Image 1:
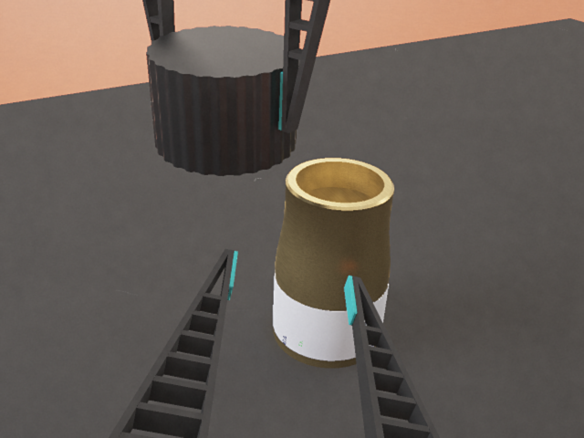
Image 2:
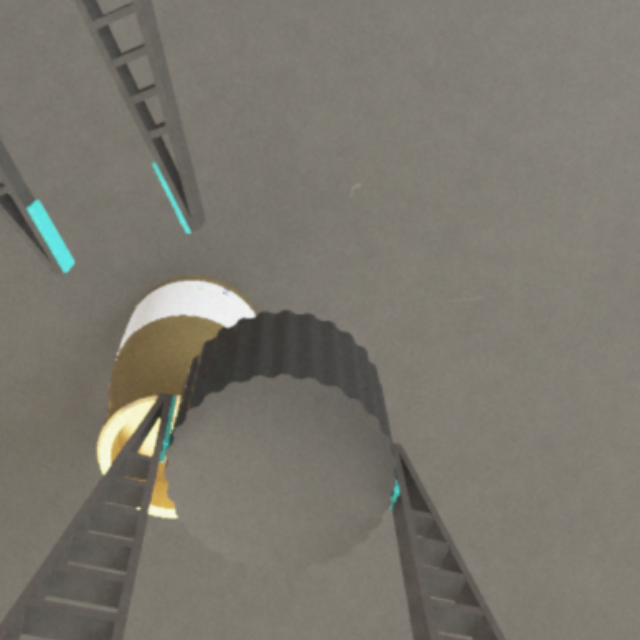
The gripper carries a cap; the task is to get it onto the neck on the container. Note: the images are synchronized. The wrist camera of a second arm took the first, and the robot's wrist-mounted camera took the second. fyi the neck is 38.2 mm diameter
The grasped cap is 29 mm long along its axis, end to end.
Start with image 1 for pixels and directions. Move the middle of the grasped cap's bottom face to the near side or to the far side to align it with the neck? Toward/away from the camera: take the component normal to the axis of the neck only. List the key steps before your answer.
Image 1: leading end at [226, 141], neck at [339, 180]
Image 2: leading end at [282, 402], neck at [171, 461]
Let g be the gap along the axis, d the offset away from image 1's camera, and s the offset to the right in image 1
s ≈ -38.0 mm
In image 1 it looks 9.3 mm out along the axis: 0.89 g + 0.46 d + 0.04 s = 9.3
In image 2 it looks 21.0 mm across the axis (right is positive): 0.57 d - 0.82 s = 21.0
Solving: g = 21.4 mm, d = -17.8 mm
Answer: Far side
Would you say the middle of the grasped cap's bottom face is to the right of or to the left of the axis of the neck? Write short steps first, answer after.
Leading end at [226, 141], neck at [339, 180]
Gap along the axis ≈ 21.6 mm
Pushed straight on, it lands at [227, 201]
Its miss has a component of 111.7 px left
Scale that way ≈ 2.94 px/mm
Offset = 111.7 / 2.94 = 38.0 mm
Answer: Left
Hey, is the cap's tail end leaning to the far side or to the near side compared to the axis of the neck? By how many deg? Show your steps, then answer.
Leading end at [226, 141]
20 mm back along its center line: [224, 79]
If it were straight, that would be at [225, 78]
The difference has a component of 1.2 px to the near side
At about 1.17 px/mm, that's 1.2 / 1.17 = 1.0 mm
Its tail end leans asin(1.0 / 20) = 3° that way, so its leading end points to the far side
Answer: Near side, 3°
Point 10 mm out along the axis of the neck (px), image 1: [342, 155]
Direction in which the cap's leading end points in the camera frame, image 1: [-0.03, 0.83, 0.56]
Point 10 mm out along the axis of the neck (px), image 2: [166, 484]
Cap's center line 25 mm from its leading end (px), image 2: [280, 466]
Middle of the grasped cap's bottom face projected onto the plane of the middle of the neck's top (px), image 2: [282, 355]
